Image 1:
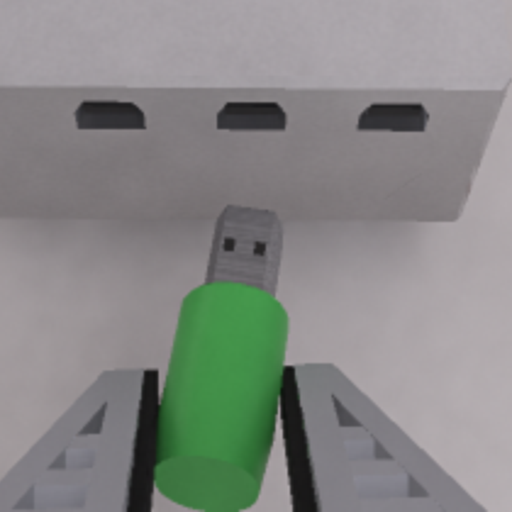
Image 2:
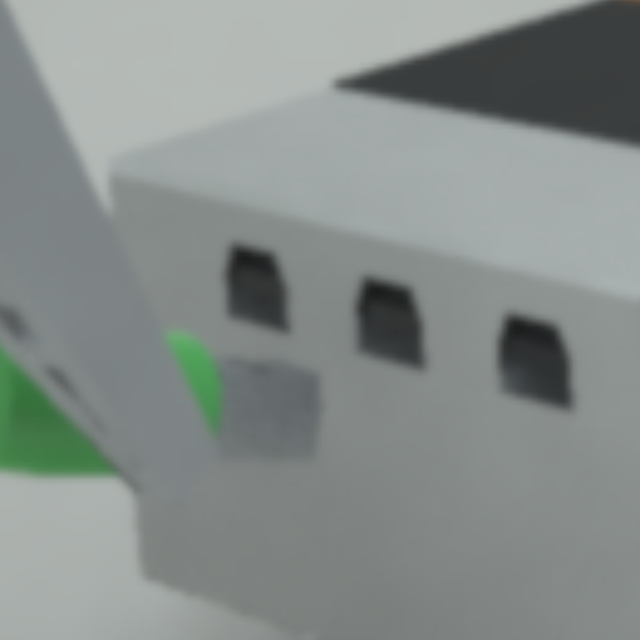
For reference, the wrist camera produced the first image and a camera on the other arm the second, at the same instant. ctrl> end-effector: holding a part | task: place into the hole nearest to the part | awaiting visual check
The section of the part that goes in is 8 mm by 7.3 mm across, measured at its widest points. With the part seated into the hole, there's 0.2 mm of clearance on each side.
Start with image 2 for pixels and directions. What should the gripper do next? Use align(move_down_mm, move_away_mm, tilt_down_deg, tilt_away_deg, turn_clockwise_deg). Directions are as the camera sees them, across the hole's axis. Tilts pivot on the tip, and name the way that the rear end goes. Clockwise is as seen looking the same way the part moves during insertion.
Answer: align(-3.9, -2.1, 19, 0, 0)
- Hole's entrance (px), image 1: [251, 116]
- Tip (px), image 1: [250, 226]
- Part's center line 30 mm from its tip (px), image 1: [209, 464]
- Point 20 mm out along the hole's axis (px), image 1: [251, 280]
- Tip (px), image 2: [294, 408]
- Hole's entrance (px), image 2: [389, 321]
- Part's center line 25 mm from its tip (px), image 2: [50, 402]
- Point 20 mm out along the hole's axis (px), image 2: [225, 387]
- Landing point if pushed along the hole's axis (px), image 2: [390, 367]
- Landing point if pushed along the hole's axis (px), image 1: [250, 131]
